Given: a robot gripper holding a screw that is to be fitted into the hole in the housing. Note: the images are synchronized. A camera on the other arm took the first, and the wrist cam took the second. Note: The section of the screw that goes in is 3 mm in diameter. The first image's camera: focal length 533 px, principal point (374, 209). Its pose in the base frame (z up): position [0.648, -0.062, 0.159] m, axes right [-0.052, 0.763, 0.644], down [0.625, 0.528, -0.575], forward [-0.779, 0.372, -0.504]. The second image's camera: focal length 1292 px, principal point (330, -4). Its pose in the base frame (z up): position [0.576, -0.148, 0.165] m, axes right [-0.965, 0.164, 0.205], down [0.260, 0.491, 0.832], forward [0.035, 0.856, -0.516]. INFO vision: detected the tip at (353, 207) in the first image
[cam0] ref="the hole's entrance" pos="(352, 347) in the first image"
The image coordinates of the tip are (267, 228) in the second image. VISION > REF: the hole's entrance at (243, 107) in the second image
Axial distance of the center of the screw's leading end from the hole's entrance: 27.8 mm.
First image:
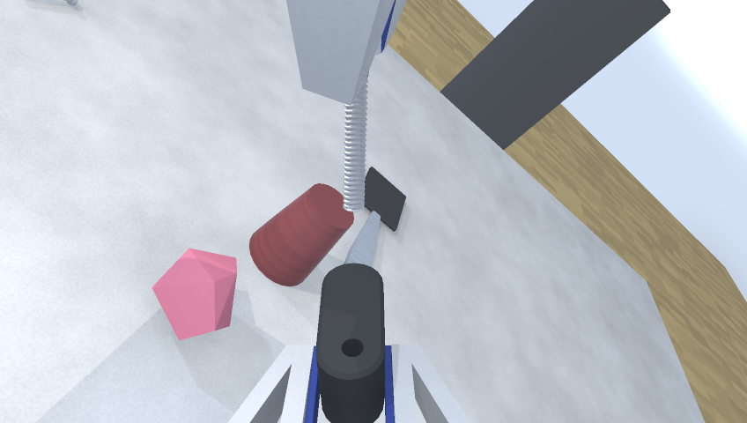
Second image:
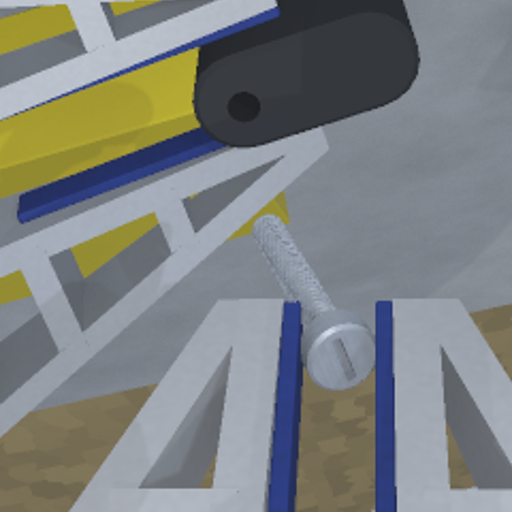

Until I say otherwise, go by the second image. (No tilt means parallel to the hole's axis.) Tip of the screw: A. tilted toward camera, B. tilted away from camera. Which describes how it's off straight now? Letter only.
B
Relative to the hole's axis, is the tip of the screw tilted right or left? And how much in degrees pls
14° left
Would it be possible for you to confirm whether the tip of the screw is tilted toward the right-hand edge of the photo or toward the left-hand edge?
It is tilted toward the left-hand edge.
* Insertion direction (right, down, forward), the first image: [0.00, 0.78, 0.63]
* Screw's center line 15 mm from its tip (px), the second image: (313, 307)
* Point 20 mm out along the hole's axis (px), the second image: (241, 188)
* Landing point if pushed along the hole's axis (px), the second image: (265, 107)
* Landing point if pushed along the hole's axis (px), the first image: (357, 336)
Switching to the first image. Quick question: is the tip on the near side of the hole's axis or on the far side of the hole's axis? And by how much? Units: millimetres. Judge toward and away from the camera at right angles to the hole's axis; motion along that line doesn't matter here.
2 mm to the far side
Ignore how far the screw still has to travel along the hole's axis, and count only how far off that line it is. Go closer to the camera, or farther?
Closer.
